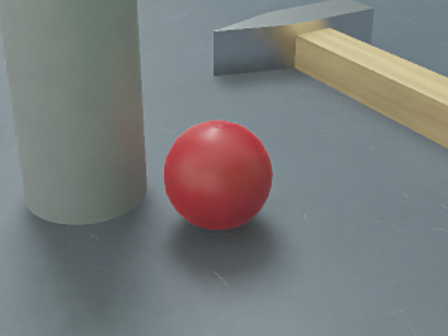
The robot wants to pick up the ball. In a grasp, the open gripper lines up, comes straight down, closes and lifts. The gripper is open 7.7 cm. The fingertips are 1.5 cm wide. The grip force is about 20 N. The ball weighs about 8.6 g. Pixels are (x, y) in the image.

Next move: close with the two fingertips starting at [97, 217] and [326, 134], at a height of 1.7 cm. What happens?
It's held firmly, and lifts cleanly.
